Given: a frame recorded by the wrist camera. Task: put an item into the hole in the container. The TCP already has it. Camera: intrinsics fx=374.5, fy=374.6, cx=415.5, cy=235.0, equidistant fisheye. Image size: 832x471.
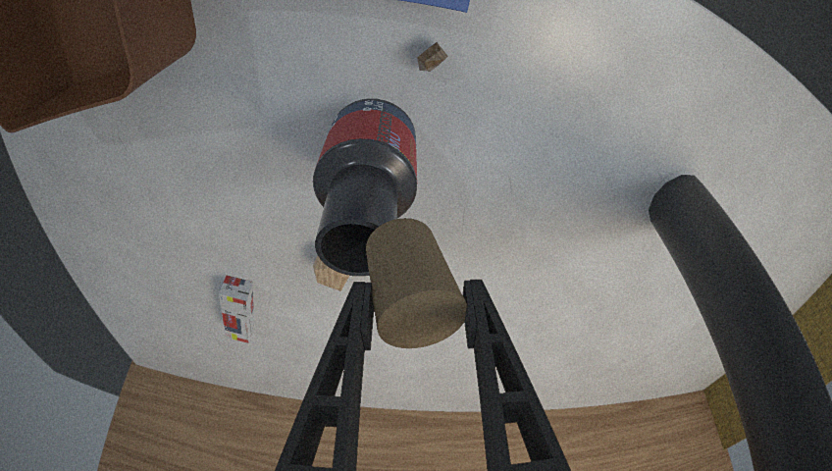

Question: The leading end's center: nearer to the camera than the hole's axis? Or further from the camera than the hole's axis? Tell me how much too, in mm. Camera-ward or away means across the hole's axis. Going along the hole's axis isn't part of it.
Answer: nearer, 10.6 mm

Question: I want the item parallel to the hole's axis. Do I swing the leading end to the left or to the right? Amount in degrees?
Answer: right, 12°

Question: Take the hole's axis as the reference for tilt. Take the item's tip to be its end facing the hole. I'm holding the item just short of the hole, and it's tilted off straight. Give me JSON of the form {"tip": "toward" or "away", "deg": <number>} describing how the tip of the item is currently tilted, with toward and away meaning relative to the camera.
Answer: {"tip": "away", "deg": 5}

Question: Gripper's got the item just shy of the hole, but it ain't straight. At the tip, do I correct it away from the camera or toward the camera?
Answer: Toward

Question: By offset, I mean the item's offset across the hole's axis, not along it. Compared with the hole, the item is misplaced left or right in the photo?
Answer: Right

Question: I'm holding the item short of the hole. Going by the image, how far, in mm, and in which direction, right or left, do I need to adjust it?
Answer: 20.8 mm, left

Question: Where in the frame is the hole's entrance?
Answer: (354, 249)

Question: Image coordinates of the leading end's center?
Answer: (400, 245)

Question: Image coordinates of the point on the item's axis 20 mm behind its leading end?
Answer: (409, 277)

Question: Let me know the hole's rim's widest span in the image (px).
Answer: 69 px

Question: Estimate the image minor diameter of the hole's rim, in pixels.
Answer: 48 px

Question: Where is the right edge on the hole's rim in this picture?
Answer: (389, 252)

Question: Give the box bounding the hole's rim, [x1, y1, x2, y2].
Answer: [320, 224, 389, 272]

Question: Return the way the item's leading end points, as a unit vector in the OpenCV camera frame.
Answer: [-0.22, -0.63, 0.74]

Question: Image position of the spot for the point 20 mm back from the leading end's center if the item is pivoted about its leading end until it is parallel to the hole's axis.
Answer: (399, 280)

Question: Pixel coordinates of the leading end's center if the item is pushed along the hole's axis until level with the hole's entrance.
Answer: (400, 237)

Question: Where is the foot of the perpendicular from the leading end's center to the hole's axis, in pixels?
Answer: (353, 257)
